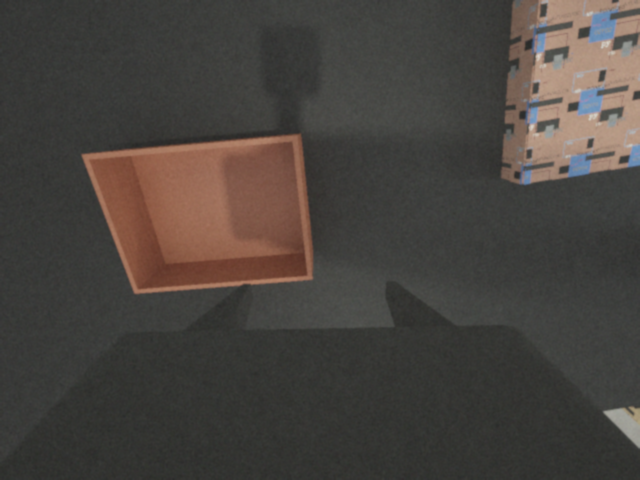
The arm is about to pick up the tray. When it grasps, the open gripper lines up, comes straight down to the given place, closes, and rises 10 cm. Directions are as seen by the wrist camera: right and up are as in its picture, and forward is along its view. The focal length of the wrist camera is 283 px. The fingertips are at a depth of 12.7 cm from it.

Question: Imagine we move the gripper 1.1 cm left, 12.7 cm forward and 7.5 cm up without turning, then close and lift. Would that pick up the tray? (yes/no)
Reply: yes

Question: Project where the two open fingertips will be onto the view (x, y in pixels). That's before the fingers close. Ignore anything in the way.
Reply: [273, 182] and [340, 180]

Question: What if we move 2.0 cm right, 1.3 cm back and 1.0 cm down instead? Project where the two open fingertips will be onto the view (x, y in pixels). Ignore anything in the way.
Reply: [295, 322] and [444, 319]

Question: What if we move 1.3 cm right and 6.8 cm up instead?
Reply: [281, 139] and [414, 136]

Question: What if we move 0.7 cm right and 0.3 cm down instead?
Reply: [268, 298] and [401, 296]

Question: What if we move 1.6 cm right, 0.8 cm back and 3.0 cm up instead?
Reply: [285, 222] and [427, 220]

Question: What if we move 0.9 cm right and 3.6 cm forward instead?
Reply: [282, 279] and [386, 277]

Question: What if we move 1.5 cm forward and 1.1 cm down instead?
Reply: [259, 307] and [379, 304]

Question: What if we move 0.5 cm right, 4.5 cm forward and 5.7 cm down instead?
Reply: [278, 371] and [376, 369]

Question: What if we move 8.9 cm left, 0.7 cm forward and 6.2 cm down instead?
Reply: [66, 419] and [194, 416]
